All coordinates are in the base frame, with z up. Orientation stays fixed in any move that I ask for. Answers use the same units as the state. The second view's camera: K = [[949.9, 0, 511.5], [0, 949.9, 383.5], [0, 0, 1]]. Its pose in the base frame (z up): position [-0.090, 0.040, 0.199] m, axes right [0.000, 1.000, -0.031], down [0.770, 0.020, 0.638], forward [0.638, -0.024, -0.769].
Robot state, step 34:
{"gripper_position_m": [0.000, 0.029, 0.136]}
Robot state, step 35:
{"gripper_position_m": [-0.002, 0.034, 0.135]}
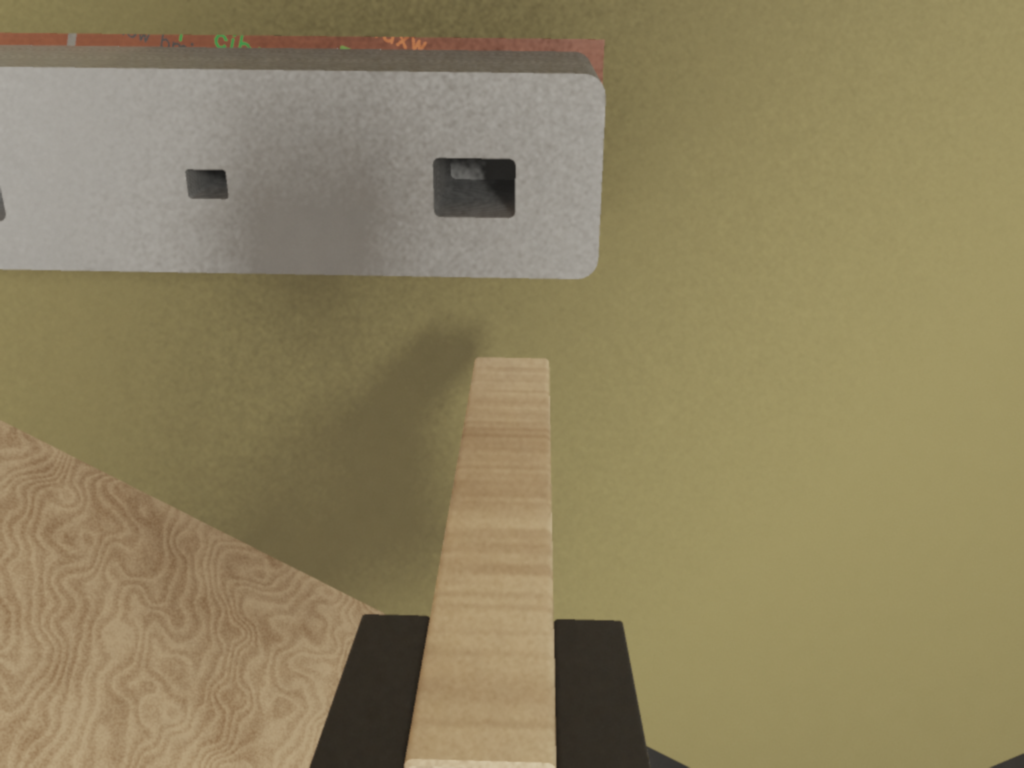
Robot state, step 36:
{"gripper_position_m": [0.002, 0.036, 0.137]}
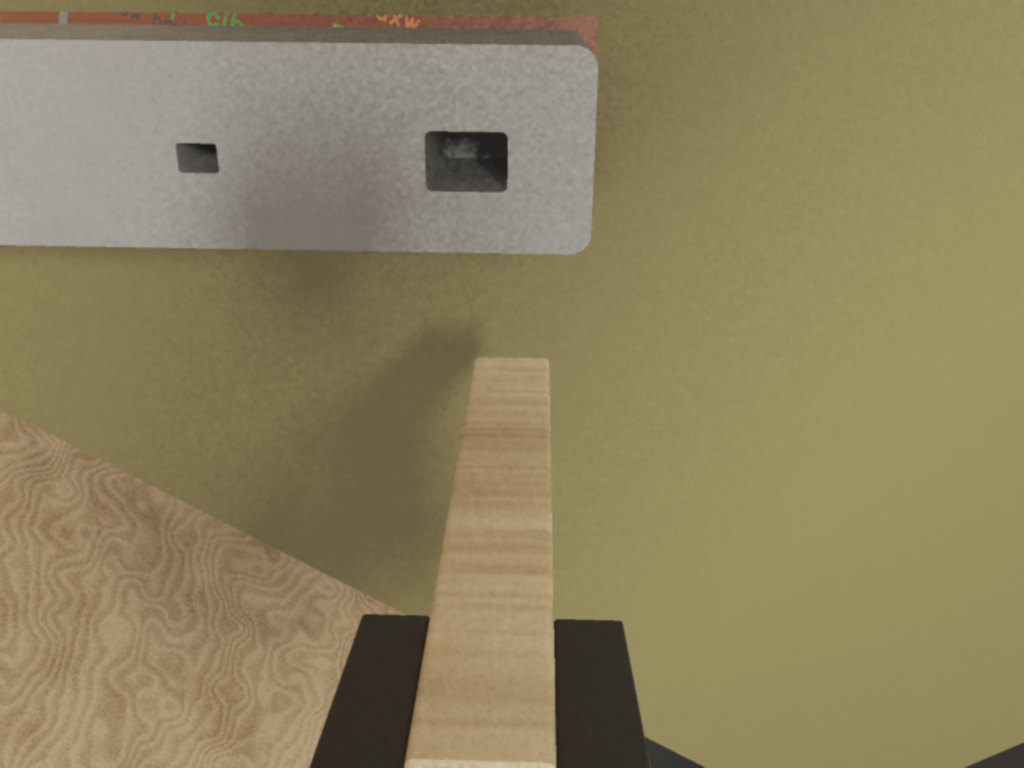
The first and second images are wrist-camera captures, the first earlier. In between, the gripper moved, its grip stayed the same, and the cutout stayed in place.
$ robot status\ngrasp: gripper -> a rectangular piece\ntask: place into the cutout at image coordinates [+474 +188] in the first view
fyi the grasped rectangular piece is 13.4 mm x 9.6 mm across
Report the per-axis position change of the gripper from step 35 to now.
[0.004, 0.002, 0.002]
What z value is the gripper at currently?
0.137
